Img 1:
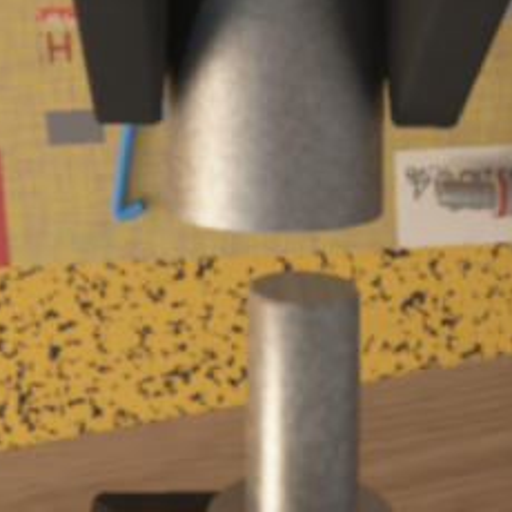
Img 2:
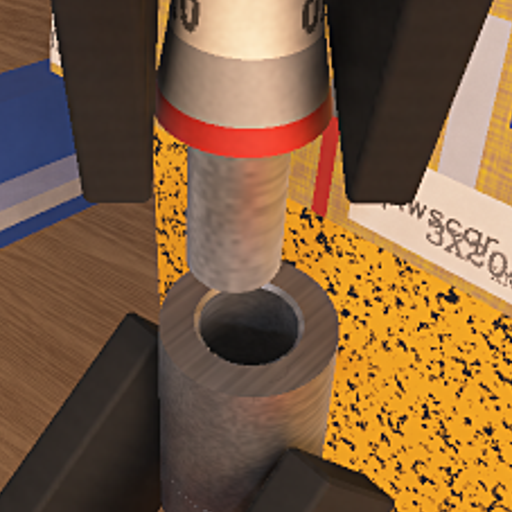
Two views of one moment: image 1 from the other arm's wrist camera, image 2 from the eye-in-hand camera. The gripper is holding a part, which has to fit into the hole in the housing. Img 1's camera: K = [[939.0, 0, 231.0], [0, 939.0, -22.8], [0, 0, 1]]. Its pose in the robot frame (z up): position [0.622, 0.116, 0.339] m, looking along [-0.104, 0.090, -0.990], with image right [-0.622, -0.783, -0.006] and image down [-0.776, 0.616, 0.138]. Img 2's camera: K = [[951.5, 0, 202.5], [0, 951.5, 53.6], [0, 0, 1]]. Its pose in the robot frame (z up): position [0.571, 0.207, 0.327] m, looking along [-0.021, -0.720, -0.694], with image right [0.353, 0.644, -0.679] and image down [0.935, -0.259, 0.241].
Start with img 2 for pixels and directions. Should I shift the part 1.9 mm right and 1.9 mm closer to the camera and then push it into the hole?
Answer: Yes. It's already straight, so go ahead.
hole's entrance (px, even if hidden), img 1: (273, 206)
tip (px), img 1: (303, 286)
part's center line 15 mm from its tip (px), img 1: (302, 464)
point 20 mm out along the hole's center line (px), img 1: (270, 445)
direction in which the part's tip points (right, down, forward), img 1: [0.01, -1.00, 0.02]
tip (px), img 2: (233, 259)
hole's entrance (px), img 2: (249, 320)
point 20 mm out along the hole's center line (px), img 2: (258, 171)
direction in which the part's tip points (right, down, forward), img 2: [-0.02, 0.84, 0.54]
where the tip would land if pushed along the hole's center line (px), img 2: (231, 305)
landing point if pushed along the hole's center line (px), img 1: (304, 206)

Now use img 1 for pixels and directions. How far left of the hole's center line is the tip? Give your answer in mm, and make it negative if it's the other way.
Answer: -2.7
